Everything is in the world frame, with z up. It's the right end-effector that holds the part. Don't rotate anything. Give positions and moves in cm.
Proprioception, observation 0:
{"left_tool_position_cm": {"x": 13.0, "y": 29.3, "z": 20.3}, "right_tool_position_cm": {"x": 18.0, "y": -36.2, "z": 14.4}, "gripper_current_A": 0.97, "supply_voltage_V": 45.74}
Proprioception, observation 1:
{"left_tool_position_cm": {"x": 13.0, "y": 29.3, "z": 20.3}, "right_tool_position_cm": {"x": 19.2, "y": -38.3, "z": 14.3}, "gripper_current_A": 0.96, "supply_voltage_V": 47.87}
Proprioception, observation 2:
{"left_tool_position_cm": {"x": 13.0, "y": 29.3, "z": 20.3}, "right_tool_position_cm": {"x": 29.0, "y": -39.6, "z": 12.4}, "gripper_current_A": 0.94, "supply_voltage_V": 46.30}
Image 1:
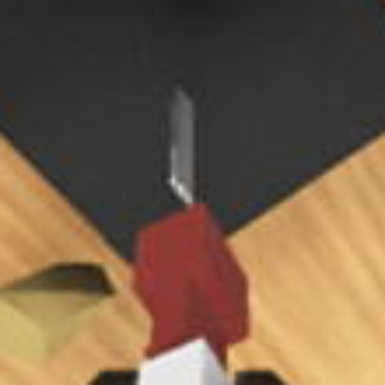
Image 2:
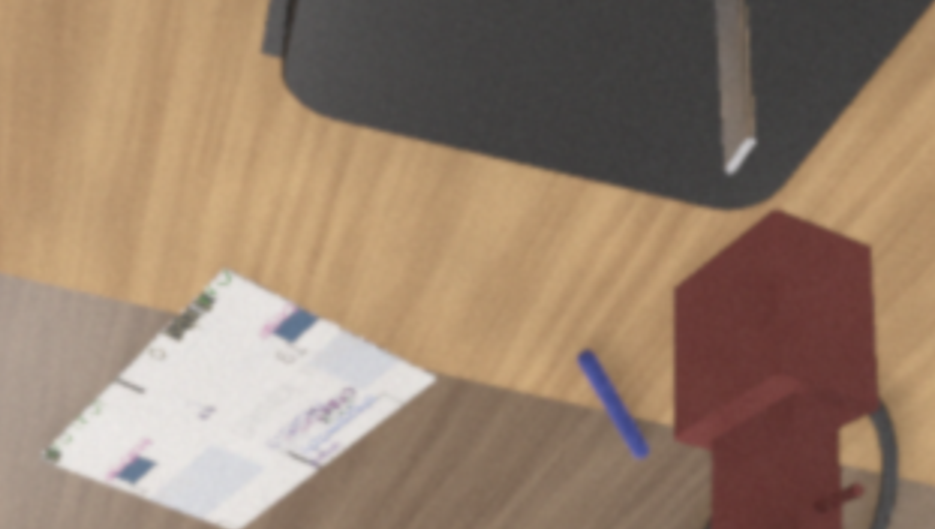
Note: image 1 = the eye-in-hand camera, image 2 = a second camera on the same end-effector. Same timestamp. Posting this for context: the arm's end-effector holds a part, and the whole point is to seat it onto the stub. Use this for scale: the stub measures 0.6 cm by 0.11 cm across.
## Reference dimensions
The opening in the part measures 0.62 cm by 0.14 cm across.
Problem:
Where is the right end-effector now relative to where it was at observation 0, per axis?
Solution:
{"x": 11.0, "y": -3.4, "z": -2.0}
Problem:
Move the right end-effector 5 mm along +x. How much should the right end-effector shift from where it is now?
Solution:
{"x": 0.5, "y": 0.0, "z": 0.0}
